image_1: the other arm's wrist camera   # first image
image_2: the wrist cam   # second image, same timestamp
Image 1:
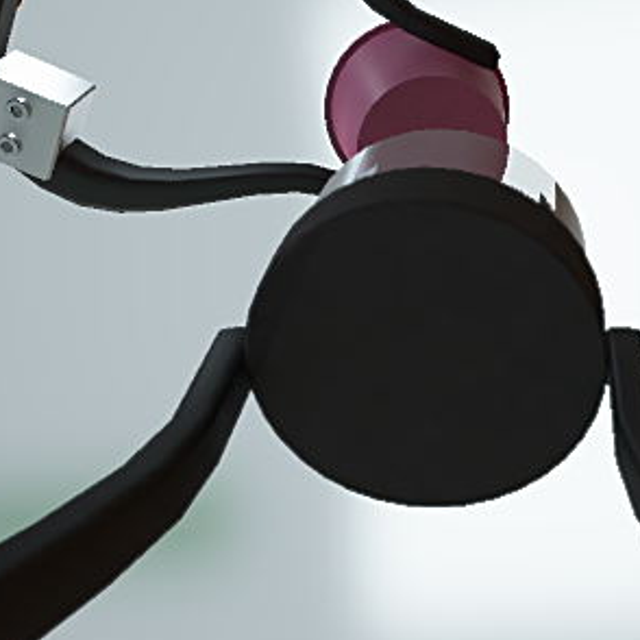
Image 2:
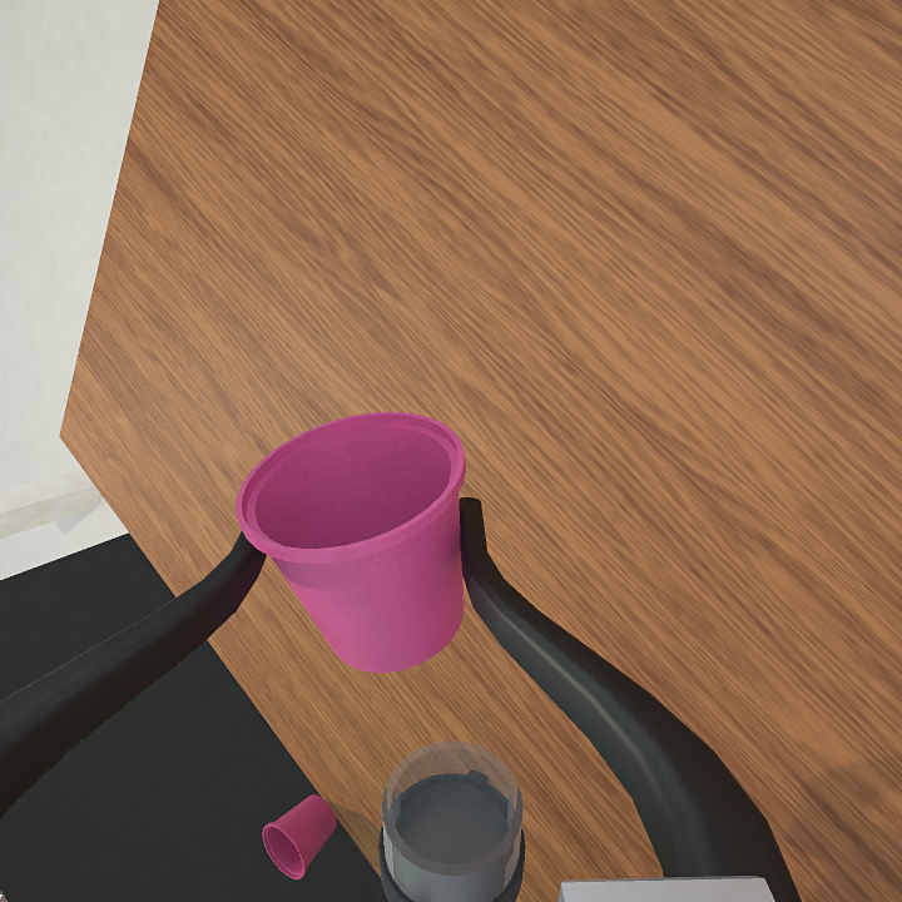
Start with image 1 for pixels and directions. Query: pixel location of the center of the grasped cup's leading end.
[433, 151]
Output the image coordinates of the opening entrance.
[446, 262]
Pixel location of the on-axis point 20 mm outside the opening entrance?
[458, 197]
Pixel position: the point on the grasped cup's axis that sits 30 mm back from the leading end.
[419, 114]
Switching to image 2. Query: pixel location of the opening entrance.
[452, 801]
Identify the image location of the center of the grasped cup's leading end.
[396, 613]
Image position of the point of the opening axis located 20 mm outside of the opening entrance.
[453, 745]
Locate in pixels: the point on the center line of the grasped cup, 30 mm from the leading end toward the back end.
[357, 494]
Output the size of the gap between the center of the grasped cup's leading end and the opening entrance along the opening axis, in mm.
62.1 mm
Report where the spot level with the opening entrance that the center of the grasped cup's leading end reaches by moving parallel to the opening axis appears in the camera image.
[403, 814]
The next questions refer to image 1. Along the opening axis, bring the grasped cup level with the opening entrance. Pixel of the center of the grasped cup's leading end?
[387, 327]
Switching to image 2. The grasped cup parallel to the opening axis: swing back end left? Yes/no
No
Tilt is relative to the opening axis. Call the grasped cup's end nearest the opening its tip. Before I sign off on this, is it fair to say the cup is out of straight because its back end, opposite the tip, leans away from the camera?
No
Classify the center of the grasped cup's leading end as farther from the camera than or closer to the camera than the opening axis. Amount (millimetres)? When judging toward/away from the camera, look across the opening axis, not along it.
Closer, 2.8 mm
